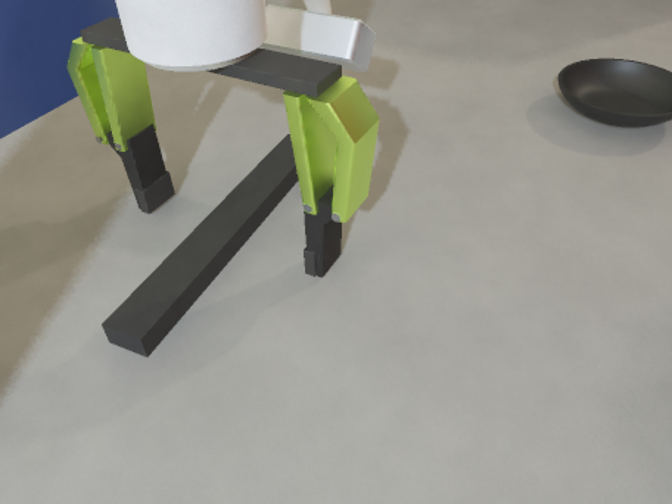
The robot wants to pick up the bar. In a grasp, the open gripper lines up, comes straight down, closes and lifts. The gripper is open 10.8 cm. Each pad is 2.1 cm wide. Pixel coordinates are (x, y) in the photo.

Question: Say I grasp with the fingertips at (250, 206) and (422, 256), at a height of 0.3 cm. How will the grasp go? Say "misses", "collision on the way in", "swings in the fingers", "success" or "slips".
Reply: collision on the way in
